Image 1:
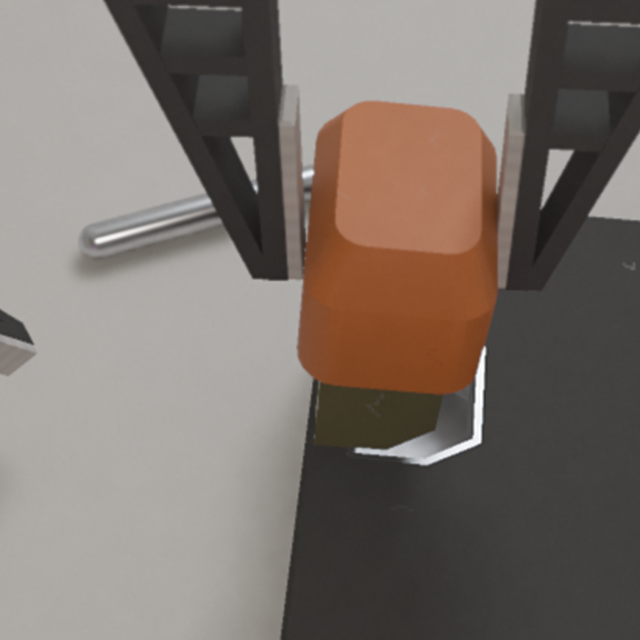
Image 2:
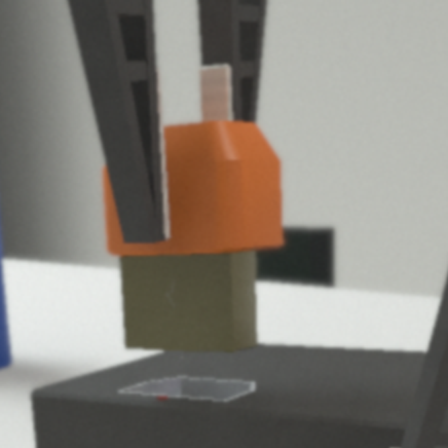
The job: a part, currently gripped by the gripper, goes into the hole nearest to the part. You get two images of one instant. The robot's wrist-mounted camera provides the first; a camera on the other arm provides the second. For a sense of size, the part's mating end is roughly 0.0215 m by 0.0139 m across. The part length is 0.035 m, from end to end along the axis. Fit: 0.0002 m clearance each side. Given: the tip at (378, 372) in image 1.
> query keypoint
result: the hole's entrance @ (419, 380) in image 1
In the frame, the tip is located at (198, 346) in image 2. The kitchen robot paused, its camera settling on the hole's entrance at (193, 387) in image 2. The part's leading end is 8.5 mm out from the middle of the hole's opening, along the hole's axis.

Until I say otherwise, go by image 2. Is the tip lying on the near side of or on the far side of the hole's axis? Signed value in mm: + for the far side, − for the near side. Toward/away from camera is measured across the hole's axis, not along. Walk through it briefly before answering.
Image 2: tip at (198, 346), hole at (193, 387)
Image 1: tip at (378, 372), hole at (419, 380)
Let g be the gap along the axis, d the offset away from image 2's camera, and s the offset to the right in image 2
s ≈ 1.2 mm
In image 2 it looks 7.0 mm out along the axis: 0.98 g + 0.19 d = 7.0
In image 1 it looks -4.9 mm across the axis (right is positive): 0.81 d + 0.58 s = -4.9
Solving: g = 8.5 mm, d = -6.9 mm
So: -6.9

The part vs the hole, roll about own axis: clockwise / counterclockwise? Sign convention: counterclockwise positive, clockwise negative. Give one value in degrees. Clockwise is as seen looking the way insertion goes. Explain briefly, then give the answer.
Across its tip, its midline runs from (146, 345) to (254, 347)
Matched to the hole, that would run from (147, 344) to (252, 347)
So it's rolled about 2° counterclockwise
So: 2

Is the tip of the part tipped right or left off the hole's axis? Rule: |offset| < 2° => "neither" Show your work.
Tip at (198, 346)
30 mm back along its center line: (191, 162)
If it were straight, that would be at (190, 162)
The difference has a component of 1.3 px right
At about 6.1 px/mm, that's 1.3 / 6.1 = 0.2 mm
Its top leans asin(0.2 / 30) = 0° that way
So: neither

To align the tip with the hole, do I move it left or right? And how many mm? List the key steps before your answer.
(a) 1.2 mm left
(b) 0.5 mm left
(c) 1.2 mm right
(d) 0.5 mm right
Tip at (198, 346), hole at (193, 387)
Gap along the axis ≈ 8.5 mm
Pushed straight in, it lands at (201, 395)
Its miss has a component of 6.9 px right
Scale that way ≈ 5.64 px/mm
Offset = 6.9 / 5.64 = 1.2 mm
So: a

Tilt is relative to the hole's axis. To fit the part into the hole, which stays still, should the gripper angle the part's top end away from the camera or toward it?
Angle the top end 3 degrees toward the camera.
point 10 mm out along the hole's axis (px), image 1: (424, 335)
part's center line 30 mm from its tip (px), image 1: (404, 209)
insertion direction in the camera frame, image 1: [-0.07, 0.62, 0.78]
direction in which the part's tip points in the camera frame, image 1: [-0.11, 0.63, 0.77]
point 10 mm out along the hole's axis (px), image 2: (191, 332)
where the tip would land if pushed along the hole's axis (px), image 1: (374, 410)
